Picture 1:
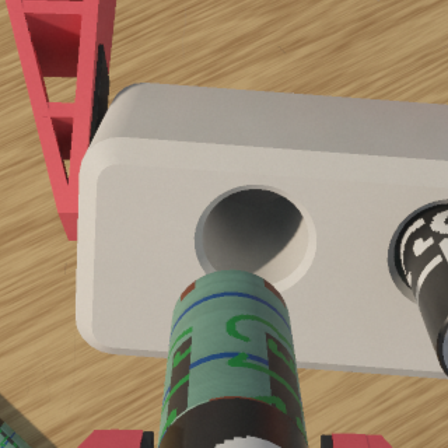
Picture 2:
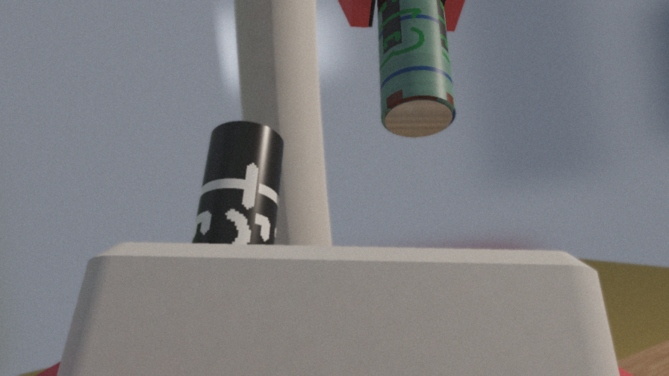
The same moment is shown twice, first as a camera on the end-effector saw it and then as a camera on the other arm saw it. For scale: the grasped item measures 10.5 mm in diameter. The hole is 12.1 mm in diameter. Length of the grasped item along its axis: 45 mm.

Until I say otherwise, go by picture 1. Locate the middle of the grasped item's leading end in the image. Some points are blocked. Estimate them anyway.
(230, 321)

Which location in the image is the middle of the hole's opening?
(255, 241)

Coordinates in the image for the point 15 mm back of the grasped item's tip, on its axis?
(232, 423)

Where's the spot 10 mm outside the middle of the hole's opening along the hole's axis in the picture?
(256, 283)

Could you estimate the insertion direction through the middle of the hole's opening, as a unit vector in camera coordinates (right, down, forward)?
[0.02, -0.27, 0.96]

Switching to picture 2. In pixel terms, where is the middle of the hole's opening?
(402, 269)

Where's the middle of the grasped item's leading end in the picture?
(418, 120)

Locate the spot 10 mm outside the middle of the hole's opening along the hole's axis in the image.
(400, 197)

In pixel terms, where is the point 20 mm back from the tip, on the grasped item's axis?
(410, 14)

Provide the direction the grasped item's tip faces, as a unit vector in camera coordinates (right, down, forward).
[-0.01, 0.90, -0.43]

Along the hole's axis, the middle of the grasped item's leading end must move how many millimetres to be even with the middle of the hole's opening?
21.3 mm

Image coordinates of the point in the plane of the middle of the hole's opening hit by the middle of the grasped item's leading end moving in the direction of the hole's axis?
(426, 265)

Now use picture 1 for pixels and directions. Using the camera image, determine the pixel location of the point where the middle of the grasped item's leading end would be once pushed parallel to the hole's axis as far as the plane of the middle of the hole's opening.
(233, 224)

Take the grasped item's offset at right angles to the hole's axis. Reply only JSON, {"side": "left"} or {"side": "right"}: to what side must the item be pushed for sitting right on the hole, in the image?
{"side": "right"}

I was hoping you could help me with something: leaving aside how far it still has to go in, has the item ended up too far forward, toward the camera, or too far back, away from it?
forward

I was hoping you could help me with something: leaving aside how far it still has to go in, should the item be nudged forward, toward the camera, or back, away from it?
back

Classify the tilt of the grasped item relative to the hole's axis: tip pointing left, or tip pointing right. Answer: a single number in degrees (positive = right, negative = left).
-1

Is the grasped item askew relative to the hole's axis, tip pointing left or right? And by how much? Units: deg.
left, 1 deg

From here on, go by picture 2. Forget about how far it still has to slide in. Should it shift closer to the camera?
No

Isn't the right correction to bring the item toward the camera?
No
